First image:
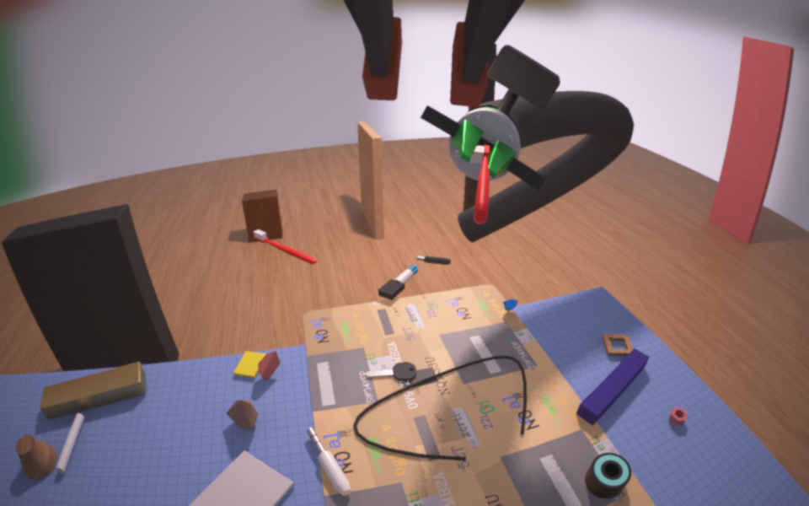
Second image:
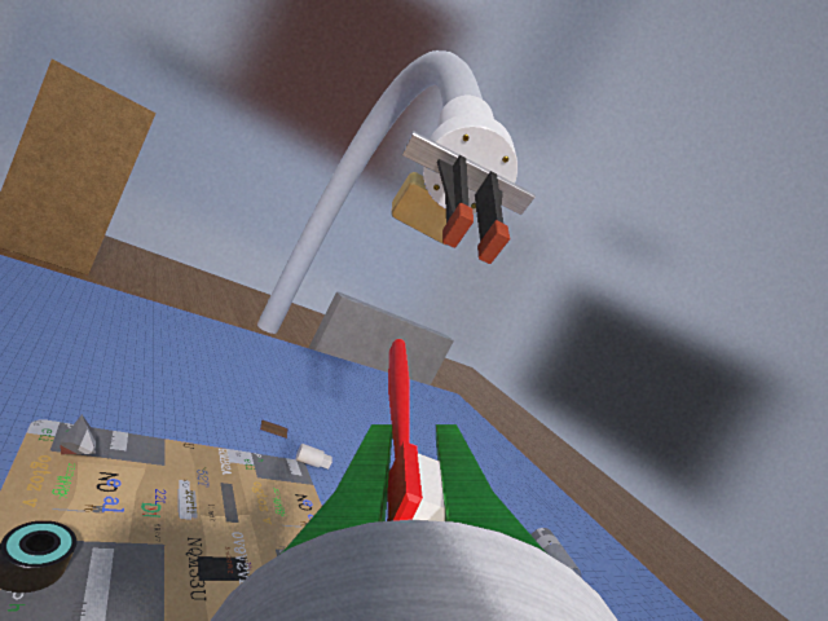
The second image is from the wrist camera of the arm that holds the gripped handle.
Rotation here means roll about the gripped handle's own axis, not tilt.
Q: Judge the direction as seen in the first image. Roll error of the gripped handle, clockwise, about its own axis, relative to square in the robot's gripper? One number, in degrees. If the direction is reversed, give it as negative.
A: -23.8
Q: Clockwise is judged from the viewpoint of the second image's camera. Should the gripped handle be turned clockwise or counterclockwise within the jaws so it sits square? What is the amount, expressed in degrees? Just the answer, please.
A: 23.8 degrees counterclockwise
